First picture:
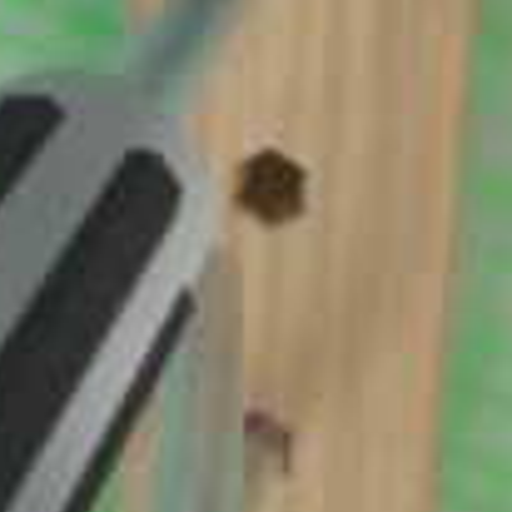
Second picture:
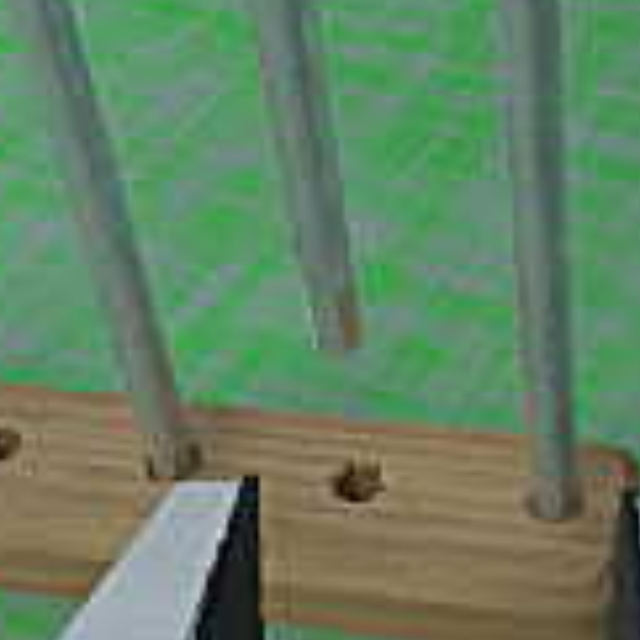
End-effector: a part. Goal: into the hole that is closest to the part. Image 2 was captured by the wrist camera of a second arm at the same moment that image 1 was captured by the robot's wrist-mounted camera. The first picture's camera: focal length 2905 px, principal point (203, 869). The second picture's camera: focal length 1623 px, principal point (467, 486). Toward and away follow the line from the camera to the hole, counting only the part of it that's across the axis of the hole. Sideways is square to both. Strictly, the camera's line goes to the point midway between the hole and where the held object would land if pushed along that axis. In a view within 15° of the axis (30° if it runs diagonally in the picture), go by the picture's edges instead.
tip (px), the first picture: (211, 278)
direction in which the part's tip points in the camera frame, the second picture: [0.04, 0.56, 0.83]
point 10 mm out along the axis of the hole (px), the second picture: (347, 414)
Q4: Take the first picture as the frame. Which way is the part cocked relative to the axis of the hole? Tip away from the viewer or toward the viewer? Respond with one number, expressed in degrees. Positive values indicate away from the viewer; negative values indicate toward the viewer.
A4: 7
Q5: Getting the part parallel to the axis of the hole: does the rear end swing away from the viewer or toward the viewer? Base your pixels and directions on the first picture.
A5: away
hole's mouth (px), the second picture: (359, 480)
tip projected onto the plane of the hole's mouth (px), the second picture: (361, 476)
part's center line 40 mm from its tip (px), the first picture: (194, 486)
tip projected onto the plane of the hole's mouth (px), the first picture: (259, 185)
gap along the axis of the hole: 19.6 mm
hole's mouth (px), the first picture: (268, 187)
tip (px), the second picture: (337, 340)
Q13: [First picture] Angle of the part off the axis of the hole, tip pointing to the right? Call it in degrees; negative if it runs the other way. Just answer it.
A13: -7
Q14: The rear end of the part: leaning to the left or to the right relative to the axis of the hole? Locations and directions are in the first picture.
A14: right
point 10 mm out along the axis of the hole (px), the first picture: (245, 232)
